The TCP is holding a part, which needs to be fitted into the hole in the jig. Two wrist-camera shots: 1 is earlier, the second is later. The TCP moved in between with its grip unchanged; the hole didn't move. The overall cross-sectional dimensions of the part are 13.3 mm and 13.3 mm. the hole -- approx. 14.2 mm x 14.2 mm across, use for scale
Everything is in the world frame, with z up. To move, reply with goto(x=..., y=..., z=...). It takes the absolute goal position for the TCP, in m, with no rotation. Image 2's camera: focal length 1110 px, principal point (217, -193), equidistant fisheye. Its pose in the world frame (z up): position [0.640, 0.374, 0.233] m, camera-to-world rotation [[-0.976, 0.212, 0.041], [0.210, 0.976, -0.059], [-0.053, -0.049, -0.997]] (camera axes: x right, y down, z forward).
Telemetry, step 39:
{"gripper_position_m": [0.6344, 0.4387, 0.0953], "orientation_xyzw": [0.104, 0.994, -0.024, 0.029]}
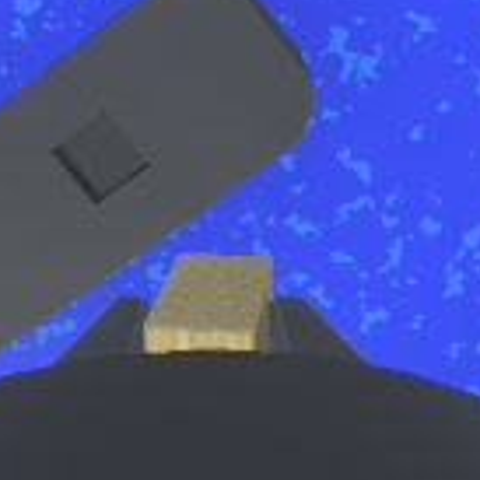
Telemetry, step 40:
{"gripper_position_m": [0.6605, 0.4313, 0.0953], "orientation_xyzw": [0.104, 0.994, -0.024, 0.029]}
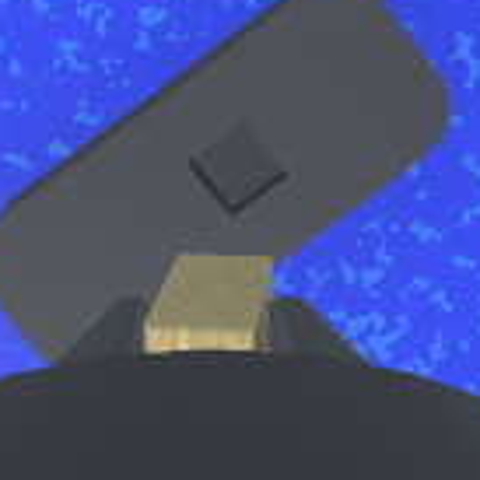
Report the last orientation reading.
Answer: [0.104, 0.994, -0.024, 0.029]
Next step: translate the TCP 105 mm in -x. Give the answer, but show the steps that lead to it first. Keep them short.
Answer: Now at [0.6605, 0.4313, 0.0953]
Move by [-0.1050, 0.0000, 0.0000]
x: 0.6605 - 0.1050 = 0.5555
y: 0.4313 + 0.0000 = 0.4313
z: 0.0953 + 0.0000 = 0.0953
Answer: goto(x=0.5555, y=0.4313, z=0.0953)
